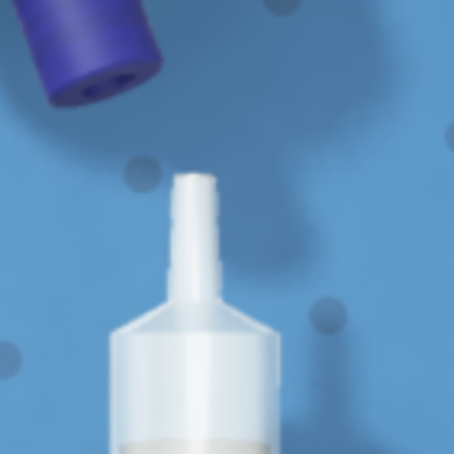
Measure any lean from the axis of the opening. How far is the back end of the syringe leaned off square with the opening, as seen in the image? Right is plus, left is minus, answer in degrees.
-20°
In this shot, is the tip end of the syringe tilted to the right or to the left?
It's tilted to the right.
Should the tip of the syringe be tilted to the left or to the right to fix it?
The tip should be tilted to the left.
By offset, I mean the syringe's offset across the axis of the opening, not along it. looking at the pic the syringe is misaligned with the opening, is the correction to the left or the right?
to the left
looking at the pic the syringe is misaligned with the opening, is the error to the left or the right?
to the right
